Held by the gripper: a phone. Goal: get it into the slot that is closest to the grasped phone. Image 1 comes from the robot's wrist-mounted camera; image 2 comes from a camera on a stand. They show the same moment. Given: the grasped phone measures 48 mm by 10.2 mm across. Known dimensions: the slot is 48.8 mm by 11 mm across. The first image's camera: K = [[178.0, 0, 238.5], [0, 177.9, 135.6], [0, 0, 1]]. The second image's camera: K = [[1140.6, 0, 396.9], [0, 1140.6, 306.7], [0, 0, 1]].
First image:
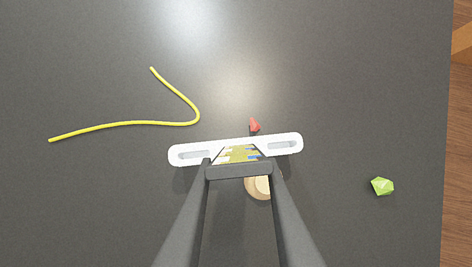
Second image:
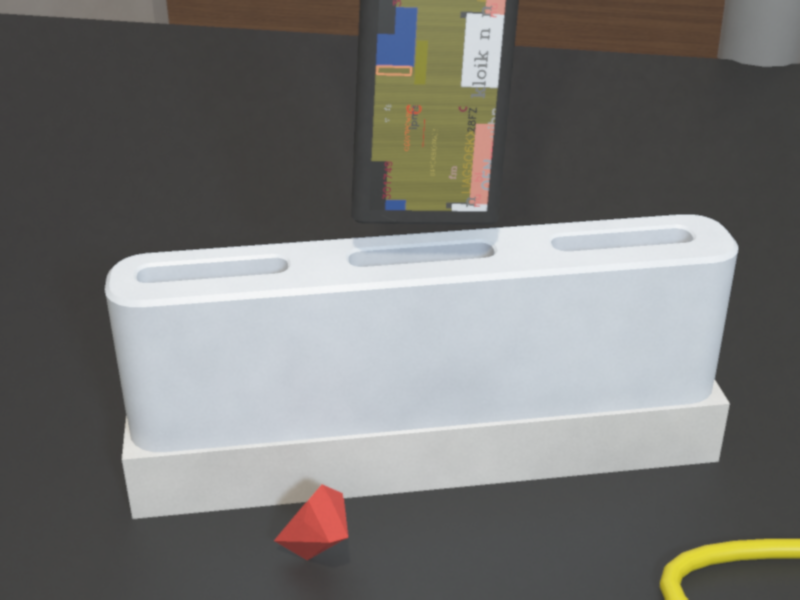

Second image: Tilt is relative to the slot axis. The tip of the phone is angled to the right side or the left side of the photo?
It is angled to the left side.
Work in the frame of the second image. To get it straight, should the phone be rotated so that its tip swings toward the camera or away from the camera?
Away from the camera
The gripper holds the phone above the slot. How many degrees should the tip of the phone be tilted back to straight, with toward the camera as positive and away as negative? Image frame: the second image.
-10°
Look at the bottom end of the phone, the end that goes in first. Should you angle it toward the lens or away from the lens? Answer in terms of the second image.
away
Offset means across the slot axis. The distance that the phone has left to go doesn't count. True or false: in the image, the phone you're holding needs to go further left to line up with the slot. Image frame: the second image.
True
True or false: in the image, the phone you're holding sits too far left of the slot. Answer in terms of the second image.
False
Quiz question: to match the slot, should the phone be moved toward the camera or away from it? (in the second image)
Away from it
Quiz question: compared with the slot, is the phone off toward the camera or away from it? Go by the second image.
Toward it
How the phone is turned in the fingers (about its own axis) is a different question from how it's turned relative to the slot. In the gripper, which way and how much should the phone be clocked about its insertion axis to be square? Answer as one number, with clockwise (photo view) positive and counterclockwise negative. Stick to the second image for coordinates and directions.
6°
